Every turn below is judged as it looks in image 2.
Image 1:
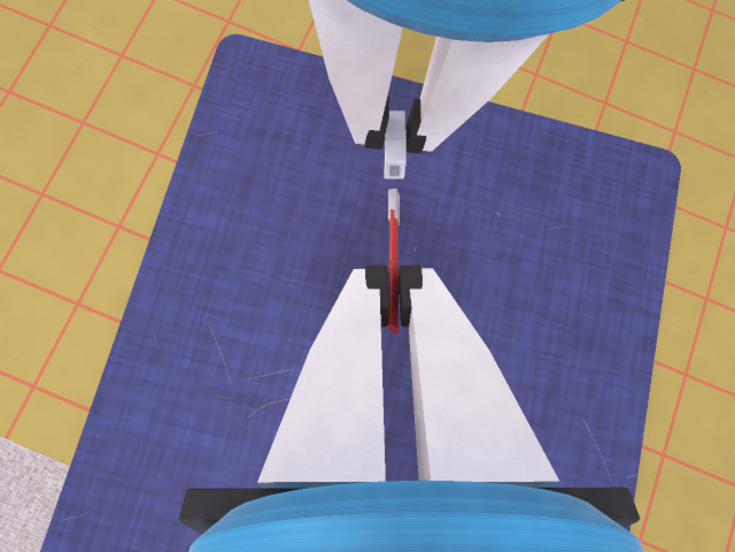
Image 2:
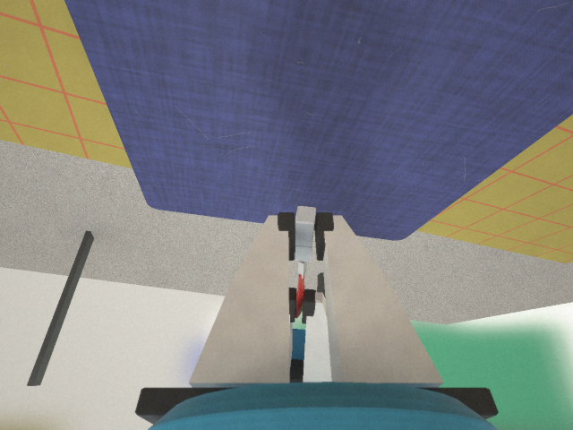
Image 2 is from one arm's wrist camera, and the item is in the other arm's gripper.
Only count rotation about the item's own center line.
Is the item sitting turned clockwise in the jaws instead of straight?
Yes
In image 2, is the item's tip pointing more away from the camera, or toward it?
Toward
